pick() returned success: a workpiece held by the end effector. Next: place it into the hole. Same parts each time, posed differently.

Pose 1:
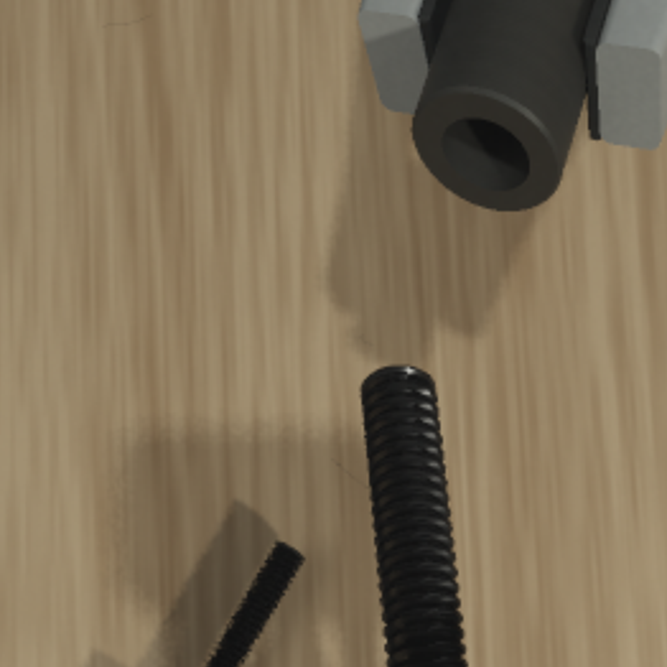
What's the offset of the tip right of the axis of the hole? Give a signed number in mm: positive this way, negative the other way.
-1.4
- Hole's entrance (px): [485, 155]

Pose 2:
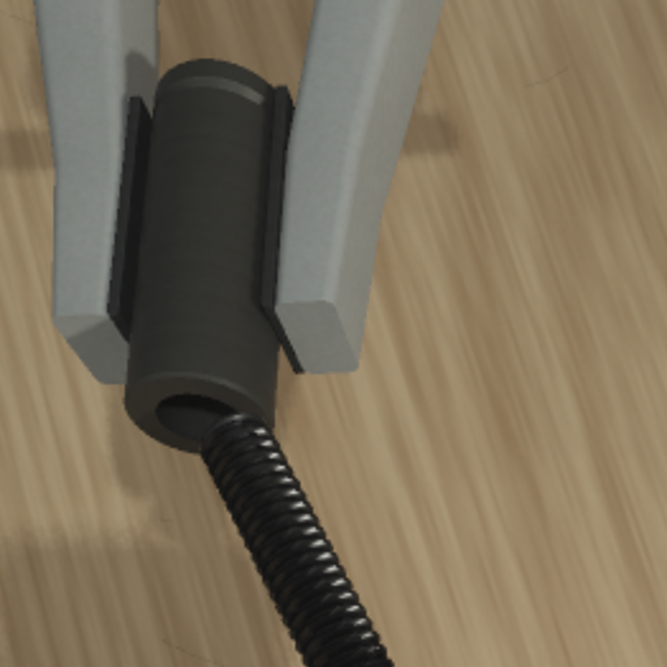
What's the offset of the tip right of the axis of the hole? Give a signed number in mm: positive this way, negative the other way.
3.5
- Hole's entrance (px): [200, 419]

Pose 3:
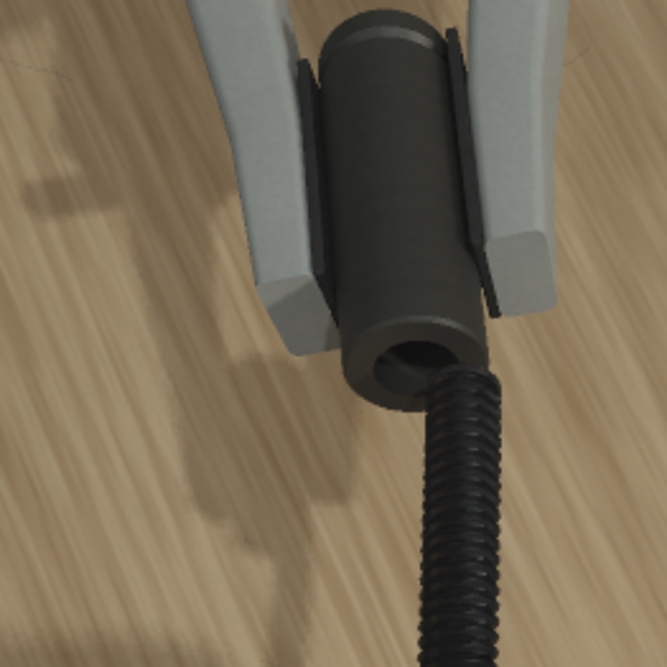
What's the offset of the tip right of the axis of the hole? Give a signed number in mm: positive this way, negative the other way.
4.7
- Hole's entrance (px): [416, 369]

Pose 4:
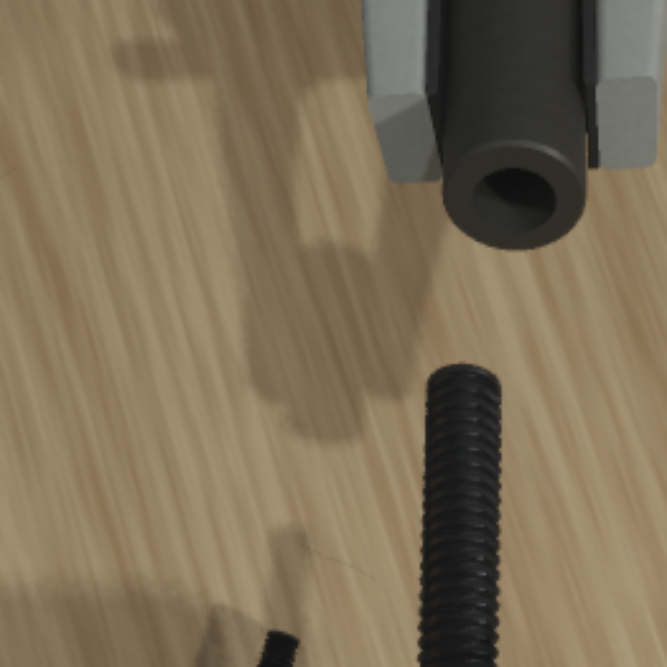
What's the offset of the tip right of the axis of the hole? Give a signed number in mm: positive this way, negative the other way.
-4.9
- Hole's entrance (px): [514, 201]

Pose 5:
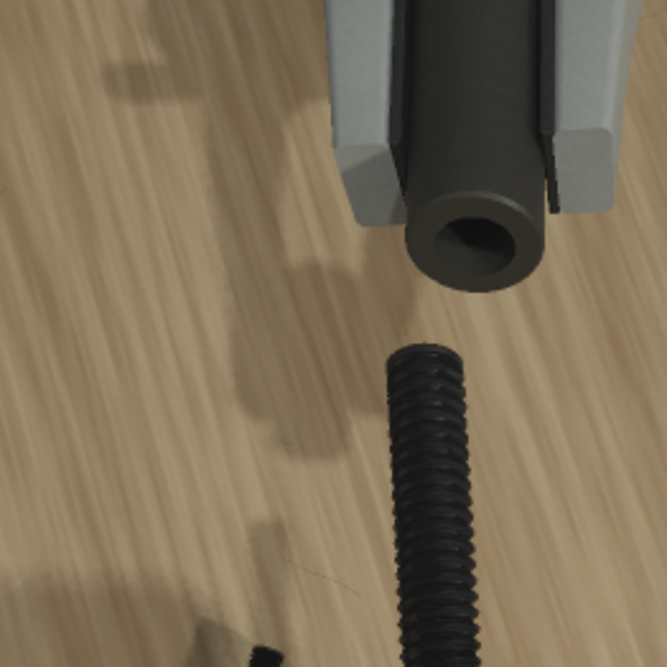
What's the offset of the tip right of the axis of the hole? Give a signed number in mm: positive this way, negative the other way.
-4.9
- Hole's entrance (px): [474, 247]
